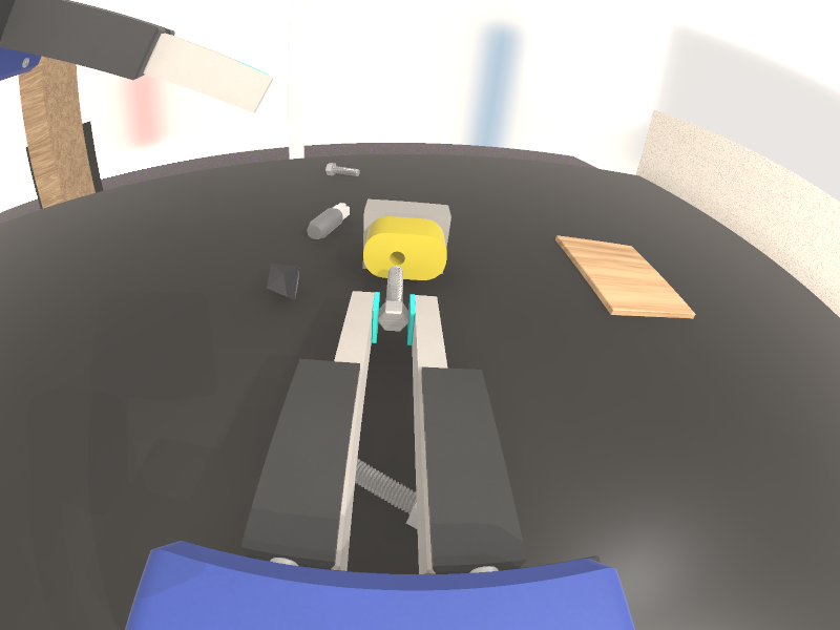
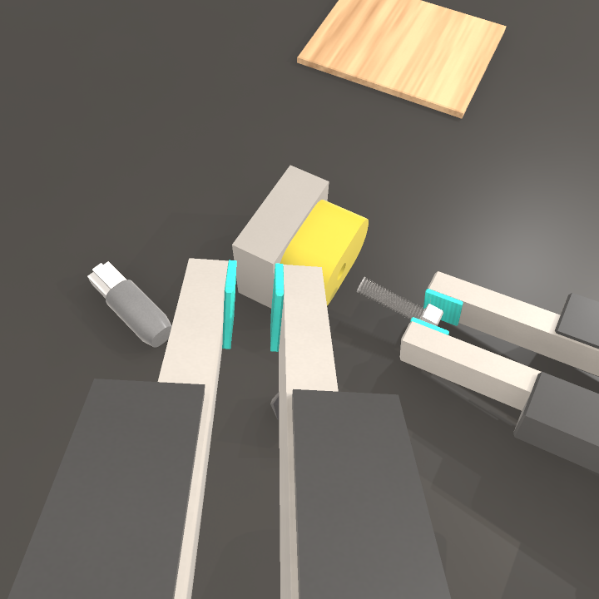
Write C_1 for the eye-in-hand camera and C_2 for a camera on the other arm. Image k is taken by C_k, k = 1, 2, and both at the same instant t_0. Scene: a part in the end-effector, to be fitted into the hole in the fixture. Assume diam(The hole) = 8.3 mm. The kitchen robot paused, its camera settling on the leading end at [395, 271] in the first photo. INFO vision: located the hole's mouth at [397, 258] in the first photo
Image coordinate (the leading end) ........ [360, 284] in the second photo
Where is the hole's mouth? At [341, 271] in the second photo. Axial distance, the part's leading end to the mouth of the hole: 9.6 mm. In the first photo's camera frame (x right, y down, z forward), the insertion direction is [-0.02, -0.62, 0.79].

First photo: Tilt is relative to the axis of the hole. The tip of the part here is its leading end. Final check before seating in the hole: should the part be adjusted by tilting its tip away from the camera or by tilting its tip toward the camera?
It should be adjusted by tilting its tip 6.0° away from the camera.
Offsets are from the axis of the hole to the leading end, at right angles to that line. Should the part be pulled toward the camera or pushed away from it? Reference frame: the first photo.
pulled
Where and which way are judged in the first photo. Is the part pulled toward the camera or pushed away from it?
pushed
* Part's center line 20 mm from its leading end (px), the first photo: [394, 297]
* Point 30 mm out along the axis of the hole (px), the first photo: [395, 289]
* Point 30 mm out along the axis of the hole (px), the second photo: [404, 300]
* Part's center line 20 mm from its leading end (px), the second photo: [401, 305]
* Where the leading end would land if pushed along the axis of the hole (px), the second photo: [340, 275]
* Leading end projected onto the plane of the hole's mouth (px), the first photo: [396, 262]
